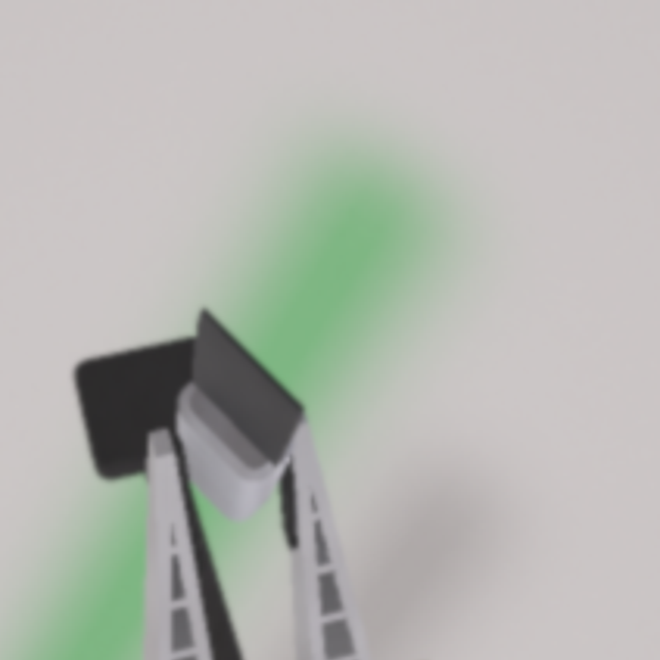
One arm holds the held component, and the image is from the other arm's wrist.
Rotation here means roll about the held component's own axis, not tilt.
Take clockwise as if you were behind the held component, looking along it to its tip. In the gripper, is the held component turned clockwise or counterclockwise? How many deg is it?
Clockwise, 31°
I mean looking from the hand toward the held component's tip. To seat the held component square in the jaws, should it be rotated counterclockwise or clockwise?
Counterclockwise
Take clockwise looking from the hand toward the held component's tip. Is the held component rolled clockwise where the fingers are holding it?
Yes
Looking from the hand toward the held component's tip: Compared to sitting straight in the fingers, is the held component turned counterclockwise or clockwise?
Clockwise
